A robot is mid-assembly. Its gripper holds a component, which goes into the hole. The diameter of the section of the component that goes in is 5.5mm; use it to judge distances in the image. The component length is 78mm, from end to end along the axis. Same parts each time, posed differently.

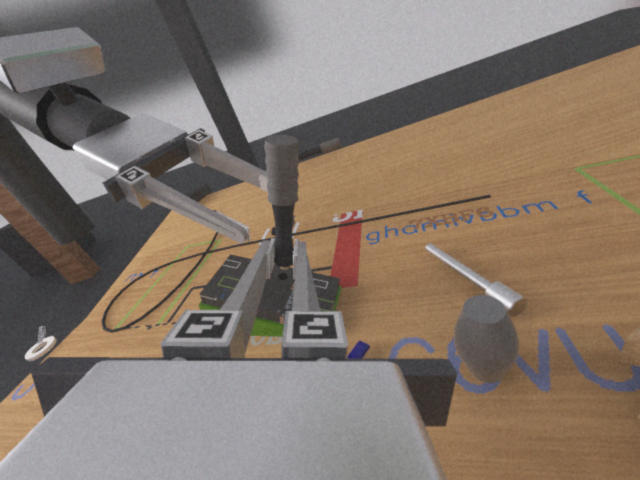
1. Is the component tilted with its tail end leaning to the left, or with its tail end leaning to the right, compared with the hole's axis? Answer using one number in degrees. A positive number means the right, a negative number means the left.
0.6
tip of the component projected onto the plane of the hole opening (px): [285, 279]
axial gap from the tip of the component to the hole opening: 10.6 mm

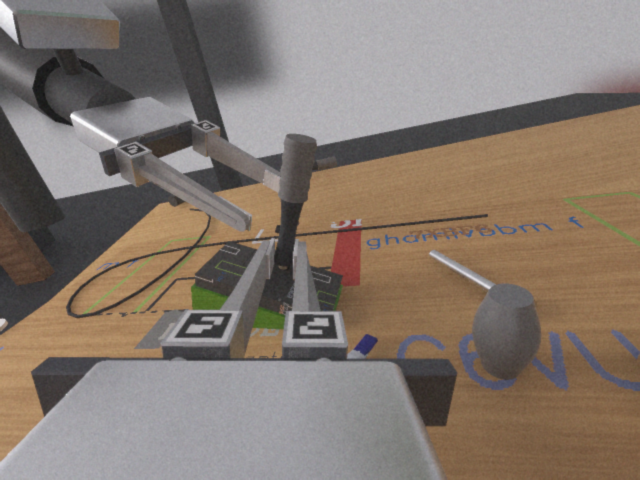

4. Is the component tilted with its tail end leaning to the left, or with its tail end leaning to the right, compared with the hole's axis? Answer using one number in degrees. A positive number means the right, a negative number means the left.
0.0
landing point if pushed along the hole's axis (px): [282, 267]
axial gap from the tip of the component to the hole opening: 0.2 mm

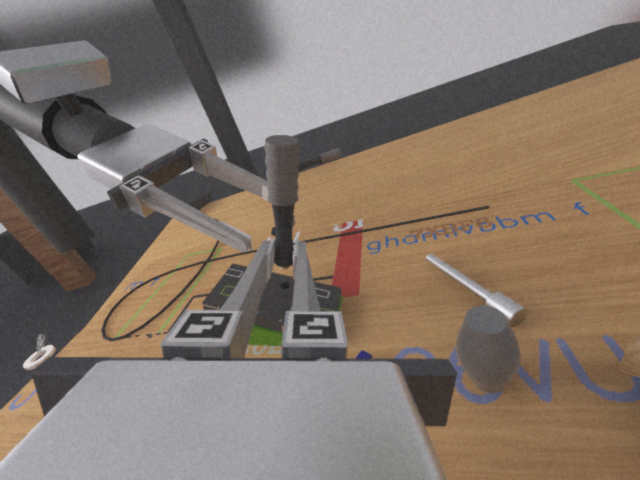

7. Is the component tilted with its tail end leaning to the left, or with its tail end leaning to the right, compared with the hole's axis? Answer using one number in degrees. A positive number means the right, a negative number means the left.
0.0
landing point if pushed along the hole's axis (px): [285, 285]
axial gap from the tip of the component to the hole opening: 16.2 mm

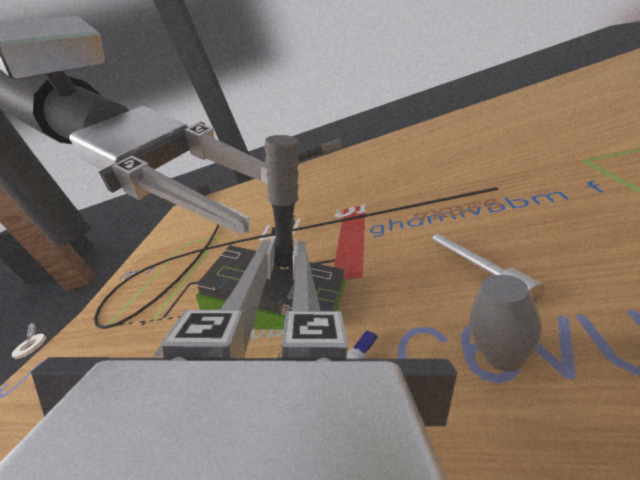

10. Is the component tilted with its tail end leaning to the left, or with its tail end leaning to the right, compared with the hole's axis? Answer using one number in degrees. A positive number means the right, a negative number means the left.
0.0
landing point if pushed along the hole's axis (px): [284, 267]
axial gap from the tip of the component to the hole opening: 0.2 mm
